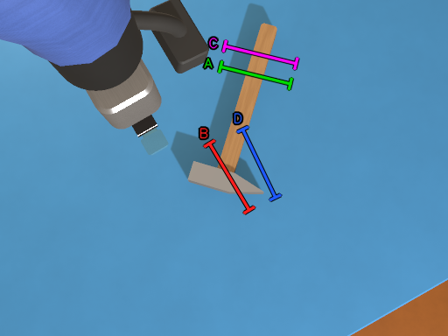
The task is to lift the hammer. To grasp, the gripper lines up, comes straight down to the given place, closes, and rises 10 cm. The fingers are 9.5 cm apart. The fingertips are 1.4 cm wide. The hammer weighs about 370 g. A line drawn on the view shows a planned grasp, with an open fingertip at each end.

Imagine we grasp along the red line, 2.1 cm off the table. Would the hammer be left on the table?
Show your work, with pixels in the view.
Open fingertips: (209, 143) and (249, 210)
Way in: clear.
The fingers overlap it by 0.3 cm from their tips.
Width at the pads: 3.9 cm
Once gripped, the pads press on it about 10° from head-on.
Weight: about 370 g
Center of mass: (223, 169), 1.9 cm horizontally from the middle of where it's gripped
The pads can hold that.
Answer: No
